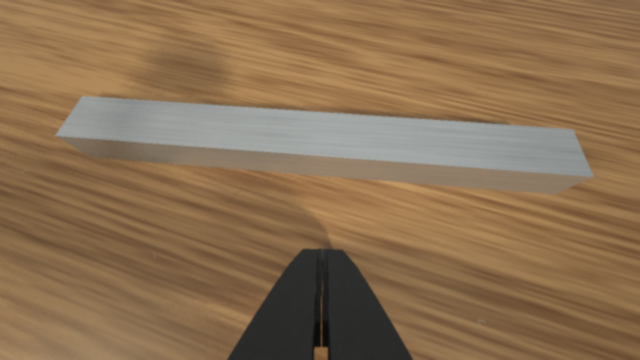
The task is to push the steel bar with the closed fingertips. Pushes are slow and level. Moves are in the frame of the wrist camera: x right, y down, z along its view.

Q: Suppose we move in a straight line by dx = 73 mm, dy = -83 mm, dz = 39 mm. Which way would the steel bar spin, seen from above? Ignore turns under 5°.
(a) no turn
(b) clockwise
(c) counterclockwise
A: c

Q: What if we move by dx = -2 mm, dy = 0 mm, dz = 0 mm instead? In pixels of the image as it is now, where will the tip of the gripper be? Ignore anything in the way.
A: (318, 258)
